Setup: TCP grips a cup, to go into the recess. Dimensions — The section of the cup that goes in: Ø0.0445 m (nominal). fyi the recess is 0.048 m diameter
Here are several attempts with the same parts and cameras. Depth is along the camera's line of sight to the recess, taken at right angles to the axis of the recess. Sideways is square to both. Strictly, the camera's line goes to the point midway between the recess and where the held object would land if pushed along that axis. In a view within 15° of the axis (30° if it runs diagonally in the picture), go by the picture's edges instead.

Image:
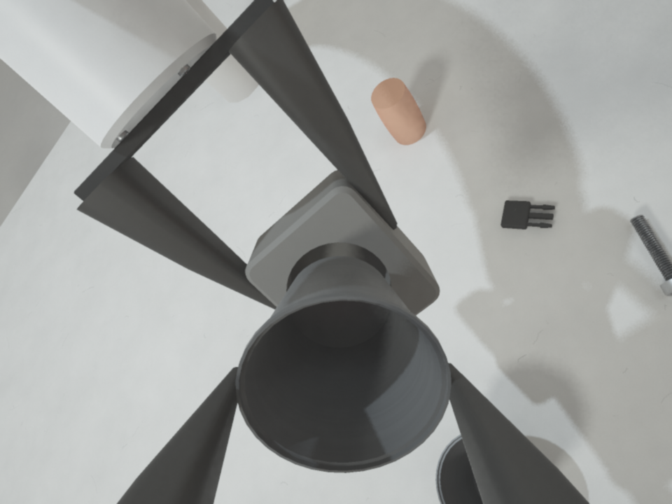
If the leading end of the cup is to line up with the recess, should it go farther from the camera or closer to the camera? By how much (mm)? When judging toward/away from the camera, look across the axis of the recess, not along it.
1 mm farther
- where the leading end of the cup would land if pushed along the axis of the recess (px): [339, 290]

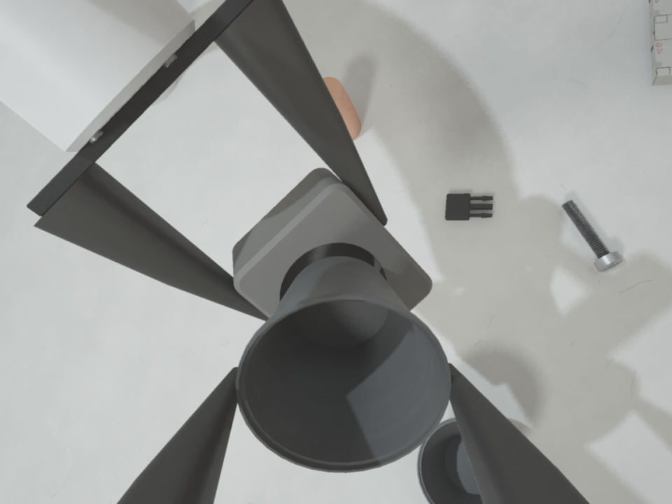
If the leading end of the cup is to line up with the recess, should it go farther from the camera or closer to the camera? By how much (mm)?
3 mm closer
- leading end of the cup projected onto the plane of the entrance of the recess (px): [337, 299]

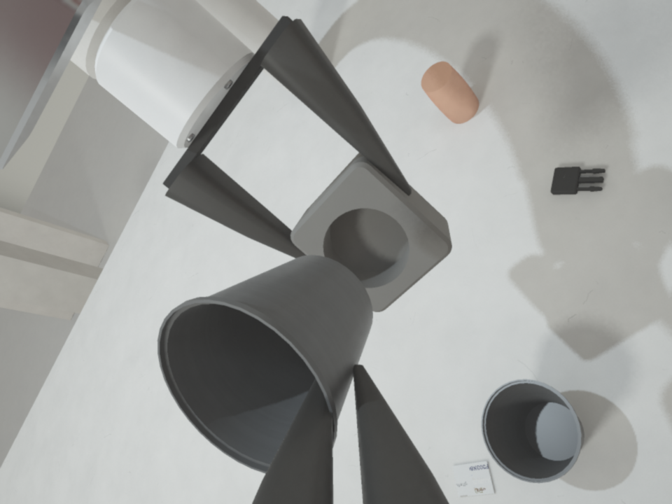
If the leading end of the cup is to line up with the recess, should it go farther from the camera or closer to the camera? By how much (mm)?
2 mm farther
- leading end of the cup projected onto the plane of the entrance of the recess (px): [346, 240]

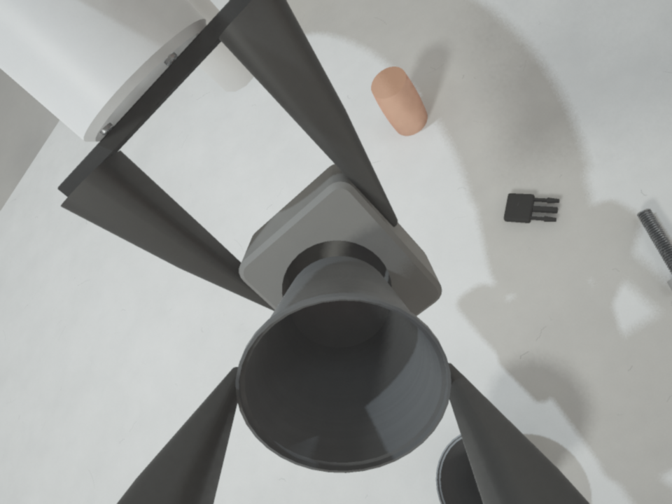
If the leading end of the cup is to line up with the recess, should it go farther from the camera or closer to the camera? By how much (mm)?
3 mm closer
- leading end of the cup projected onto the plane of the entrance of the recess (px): [339, 297]

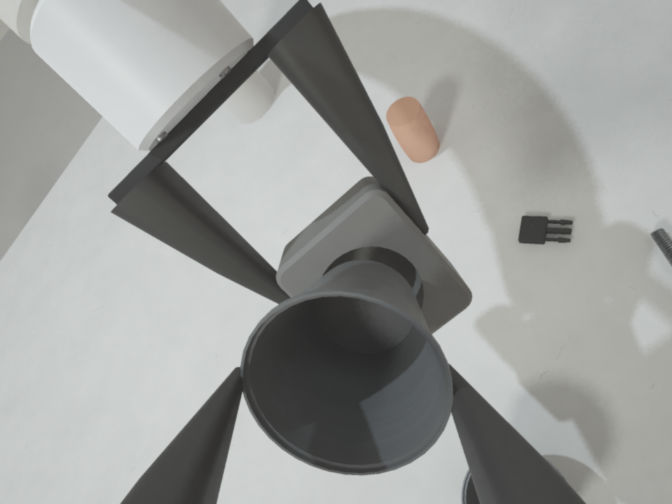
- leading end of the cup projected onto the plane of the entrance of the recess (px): [362, 298]

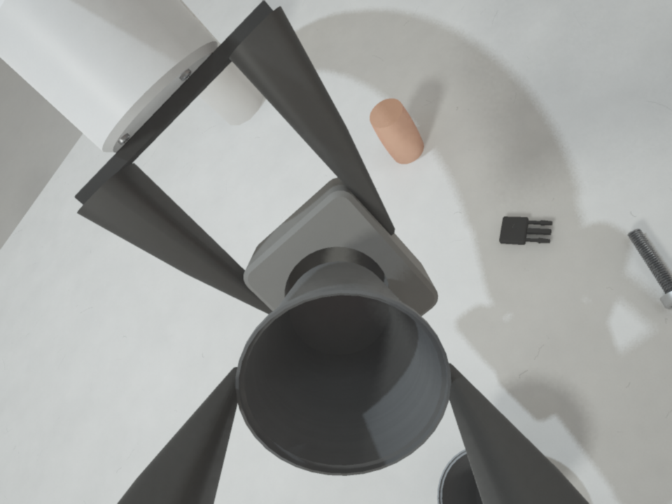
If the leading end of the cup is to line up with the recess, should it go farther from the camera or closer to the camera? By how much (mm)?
1 mm closer
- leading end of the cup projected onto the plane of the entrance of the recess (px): [338, 298]

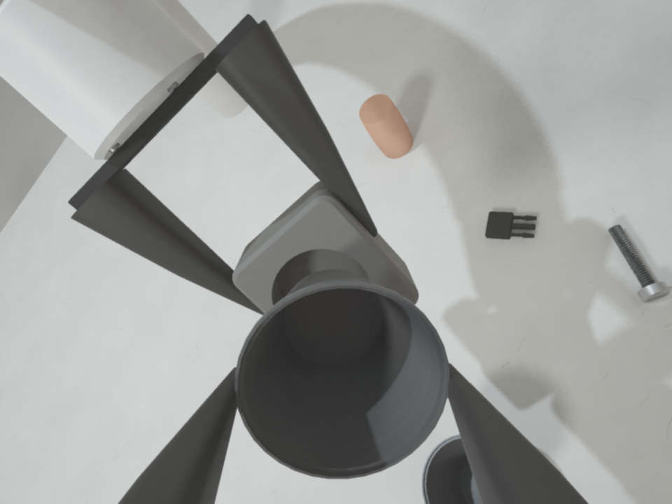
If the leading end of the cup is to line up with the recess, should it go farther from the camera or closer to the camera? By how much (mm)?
1 mm closer
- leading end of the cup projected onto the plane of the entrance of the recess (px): [332, 297]

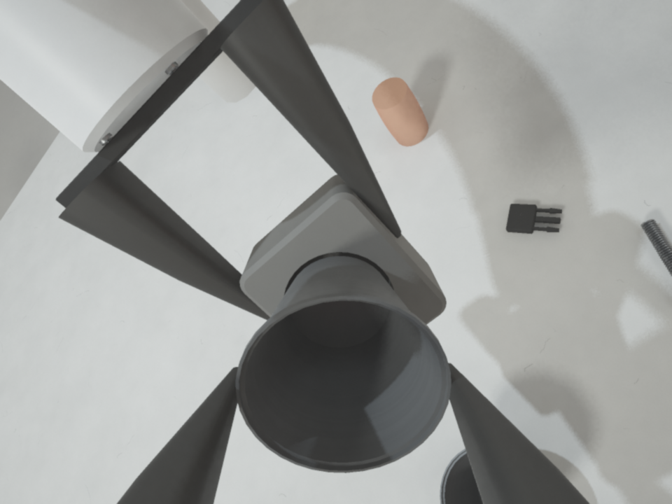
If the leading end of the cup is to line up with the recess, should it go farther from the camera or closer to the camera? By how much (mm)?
0 mm
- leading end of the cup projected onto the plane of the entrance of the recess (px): [339, 303]
